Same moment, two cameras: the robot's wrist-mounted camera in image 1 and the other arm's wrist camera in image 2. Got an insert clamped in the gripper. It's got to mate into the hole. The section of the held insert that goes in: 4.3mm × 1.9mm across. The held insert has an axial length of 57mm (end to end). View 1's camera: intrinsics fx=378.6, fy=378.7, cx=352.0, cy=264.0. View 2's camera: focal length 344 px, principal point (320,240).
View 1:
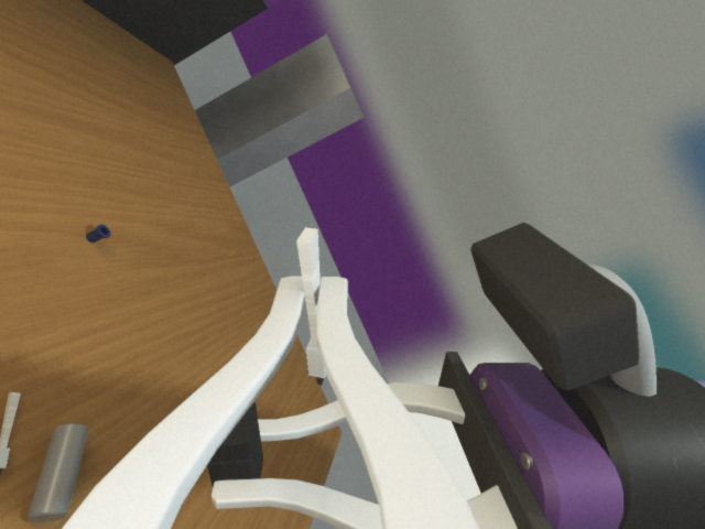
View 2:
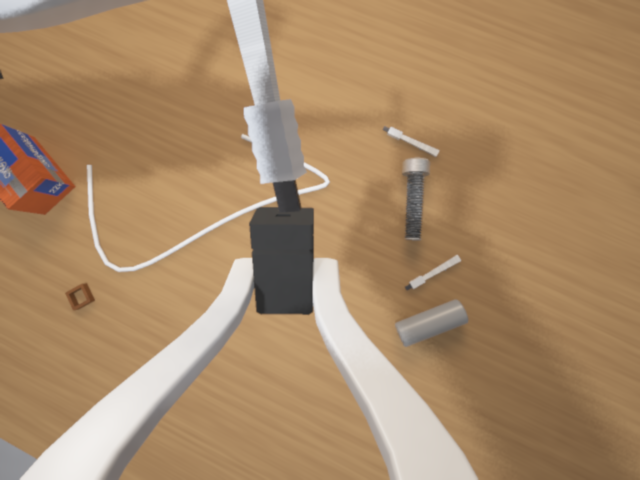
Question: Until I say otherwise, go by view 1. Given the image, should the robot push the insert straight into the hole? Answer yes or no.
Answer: No. Swing the insert's tail end 4° right and 10° farther from the camera, pivoting on its tip. Twist it 20° counterclockwise, as seen from its tail end. Shift the insert 0.0304 m left. Then guide it straight in.
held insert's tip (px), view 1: (321,380)
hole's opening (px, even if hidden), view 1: (230,423)
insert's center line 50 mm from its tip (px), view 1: (309,258)
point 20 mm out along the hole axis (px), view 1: (221,376)
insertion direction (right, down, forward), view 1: [-0.01, 0.90, 0.44]
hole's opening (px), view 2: (283,215)
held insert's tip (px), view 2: (291,210)
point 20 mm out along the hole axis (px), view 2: (280,141)
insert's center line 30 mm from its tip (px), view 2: (250,25)
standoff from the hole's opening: 0.0116 m
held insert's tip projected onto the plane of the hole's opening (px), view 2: (292,266)
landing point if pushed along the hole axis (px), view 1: (322,405)
